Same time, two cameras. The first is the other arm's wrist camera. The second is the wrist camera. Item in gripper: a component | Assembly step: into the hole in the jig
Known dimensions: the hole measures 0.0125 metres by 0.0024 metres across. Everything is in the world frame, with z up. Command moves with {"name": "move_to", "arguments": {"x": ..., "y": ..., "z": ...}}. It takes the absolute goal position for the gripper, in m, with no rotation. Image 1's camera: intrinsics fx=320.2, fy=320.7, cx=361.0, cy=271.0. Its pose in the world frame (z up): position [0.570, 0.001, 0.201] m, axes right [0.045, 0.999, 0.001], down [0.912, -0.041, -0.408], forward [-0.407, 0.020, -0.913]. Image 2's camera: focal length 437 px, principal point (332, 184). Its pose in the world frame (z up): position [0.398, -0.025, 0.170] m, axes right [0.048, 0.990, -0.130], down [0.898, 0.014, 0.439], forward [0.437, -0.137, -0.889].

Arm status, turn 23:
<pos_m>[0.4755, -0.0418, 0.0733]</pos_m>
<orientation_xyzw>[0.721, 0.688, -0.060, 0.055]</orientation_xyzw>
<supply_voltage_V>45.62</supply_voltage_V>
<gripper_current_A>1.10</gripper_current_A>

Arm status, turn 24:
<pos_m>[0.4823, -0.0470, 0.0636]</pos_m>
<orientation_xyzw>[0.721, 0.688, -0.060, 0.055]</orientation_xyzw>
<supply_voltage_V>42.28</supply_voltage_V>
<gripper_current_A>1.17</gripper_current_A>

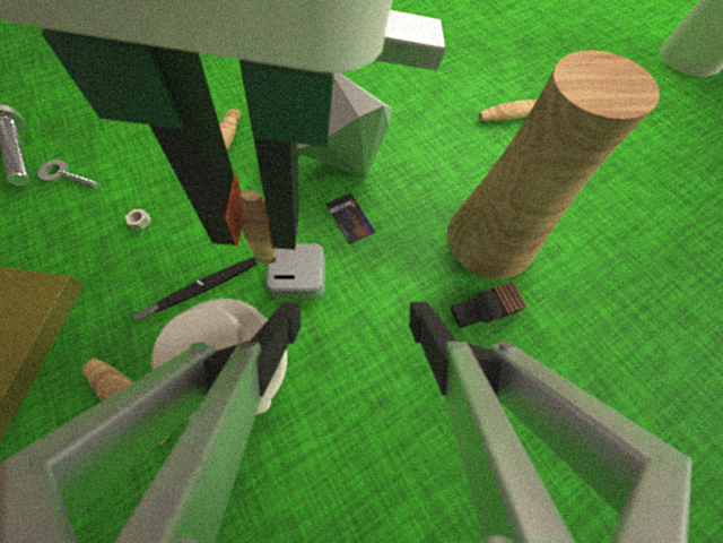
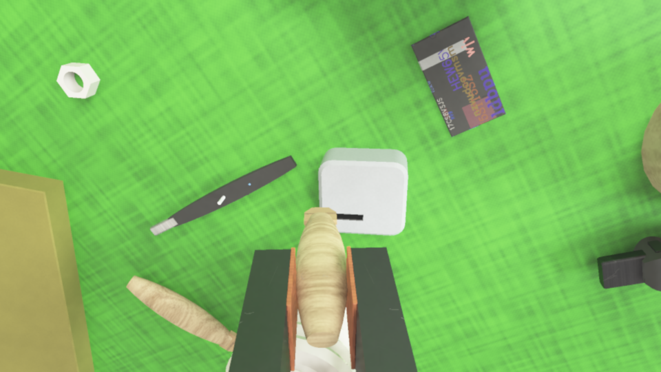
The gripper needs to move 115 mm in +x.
{"name": "move_to", "arguments": {"x": 0.5973, "y": -0.0470, "z": 0.0636}}
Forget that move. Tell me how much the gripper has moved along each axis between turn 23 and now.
[0.0068, -0.0052, -0.0097]
